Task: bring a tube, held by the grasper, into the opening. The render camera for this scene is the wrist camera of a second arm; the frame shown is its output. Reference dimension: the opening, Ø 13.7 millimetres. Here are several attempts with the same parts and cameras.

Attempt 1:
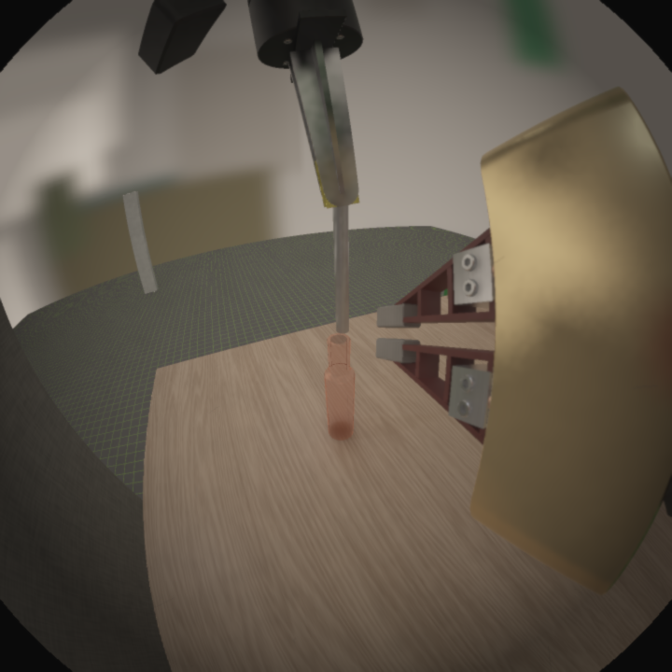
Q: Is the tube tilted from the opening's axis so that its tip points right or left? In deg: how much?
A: 0.1 degrees left
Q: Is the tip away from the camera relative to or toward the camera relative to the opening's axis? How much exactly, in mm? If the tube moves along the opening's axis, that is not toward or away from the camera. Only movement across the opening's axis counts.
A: 3 mm away
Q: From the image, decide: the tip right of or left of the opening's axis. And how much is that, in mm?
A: 3 mm right

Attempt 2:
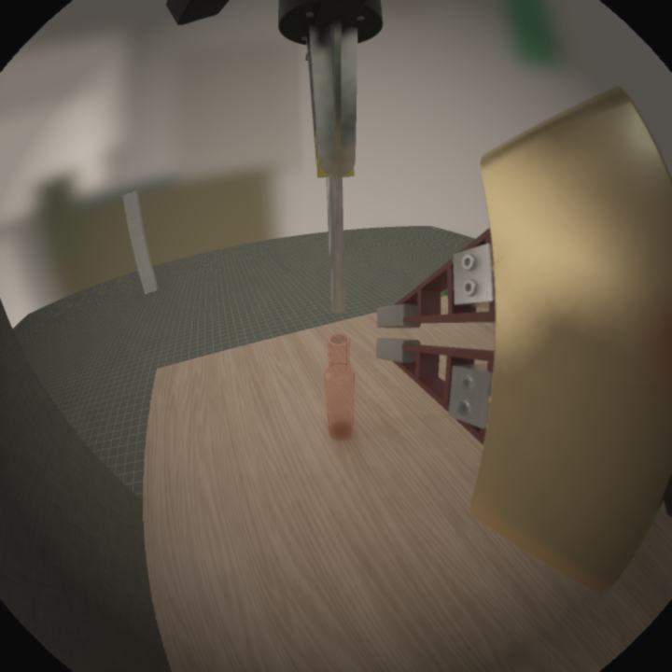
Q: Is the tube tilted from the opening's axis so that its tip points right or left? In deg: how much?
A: 0.0 degrees
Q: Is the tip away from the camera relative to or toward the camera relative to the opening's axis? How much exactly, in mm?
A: 0 mm
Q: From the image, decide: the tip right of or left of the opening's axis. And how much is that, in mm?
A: 0 mm

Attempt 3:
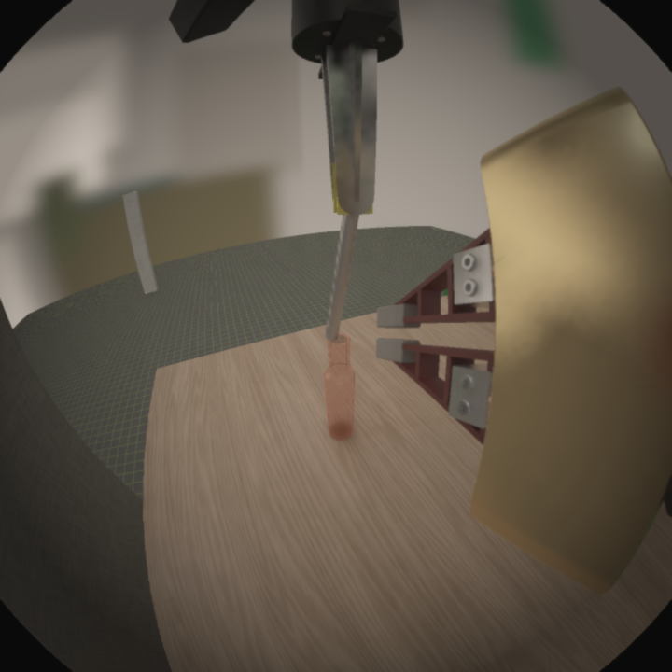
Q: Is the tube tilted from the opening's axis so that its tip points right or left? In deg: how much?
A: 9.3 degrees left
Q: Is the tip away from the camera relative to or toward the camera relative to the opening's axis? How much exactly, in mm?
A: 1 mm toward
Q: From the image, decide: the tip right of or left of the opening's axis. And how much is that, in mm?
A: 6 mm left
